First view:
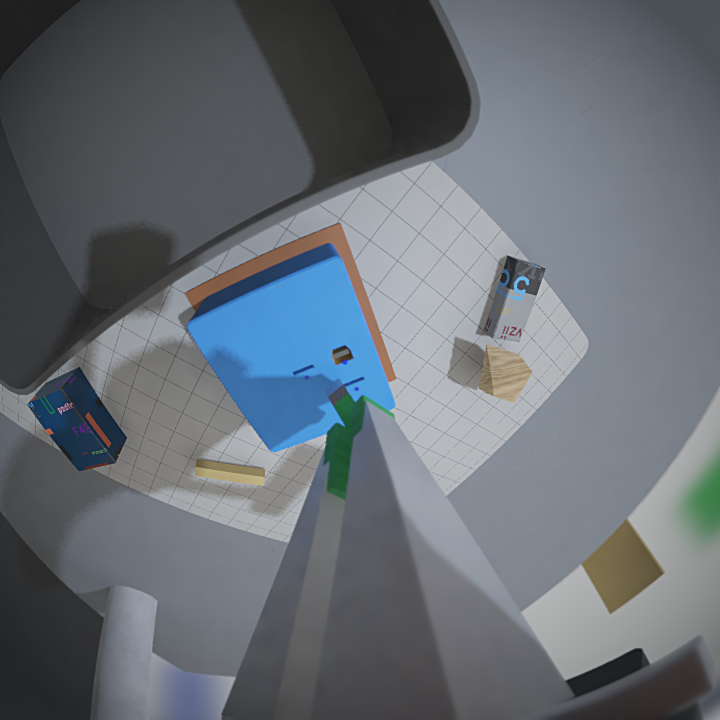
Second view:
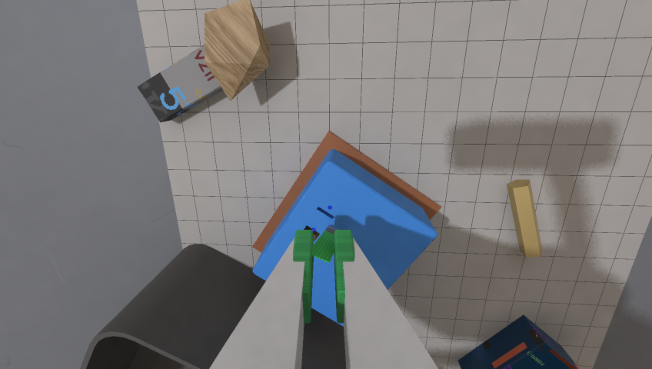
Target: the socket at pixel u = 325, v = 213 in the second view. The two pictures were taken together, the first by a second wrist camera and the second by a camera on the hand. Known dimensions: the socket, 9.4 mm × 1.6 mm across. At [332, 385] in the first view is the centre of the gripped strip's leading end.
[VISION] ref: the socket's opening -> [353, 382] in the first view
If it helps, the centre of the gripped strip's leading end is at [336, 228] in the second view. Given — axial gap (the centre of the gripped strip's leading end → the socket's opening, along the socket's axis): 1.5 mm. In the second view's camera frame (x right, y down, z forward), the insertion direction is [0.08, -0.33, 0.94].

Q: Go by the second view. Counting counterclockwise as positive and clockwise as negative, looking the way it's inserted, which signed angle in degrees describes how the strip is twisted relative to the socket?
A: 15.1°
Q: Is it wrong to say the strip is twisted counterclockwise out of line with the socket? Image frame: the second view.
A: No
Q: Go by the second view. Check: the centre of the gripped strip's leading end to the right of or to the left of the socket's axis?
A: Right
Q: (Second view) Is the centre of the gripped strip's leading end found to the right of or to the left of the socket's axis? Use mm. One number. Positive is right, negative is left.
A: 6.4
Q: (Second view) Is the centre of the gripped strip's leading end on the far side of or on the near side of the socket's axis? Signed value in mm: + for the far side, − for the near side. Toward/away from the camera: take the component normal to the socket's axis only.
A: 7.0
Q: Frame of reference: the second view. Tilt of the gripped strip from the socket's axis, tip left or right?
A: Right
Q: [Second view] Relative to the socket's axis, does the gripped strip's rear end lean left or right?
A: Left
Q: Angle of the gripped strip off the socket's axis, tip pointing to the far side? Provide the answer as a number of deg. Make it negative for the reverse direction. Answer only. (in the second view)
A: 12.2
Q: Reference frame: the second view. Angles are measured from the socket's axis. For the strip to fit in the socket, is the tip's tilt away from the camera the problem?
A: Yes
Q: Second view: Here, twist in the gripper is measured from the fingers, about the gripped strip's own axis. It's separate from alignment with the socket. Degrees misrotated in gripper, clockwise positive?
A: +20.0°
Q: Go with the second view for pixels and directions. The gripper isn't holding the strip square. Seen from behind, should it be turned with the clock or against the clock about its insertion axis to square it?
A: It should be turned against the clock.
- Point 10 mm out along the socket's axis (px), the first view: [357, 395]
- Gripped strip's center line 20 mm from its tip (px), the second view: [329, 239]
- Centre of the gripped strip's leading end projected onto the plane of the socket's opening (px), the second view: [336, 227]
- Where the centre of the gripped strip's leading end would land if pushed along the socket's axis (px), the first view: [331, 383]
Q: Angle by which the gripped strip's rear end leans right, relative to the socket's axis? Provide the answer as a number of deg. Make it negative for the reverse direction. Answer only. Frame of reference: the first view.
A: 13.6
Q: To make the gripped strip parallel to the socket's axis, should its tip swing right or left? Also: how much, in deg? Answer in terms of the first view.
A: 13.6° right
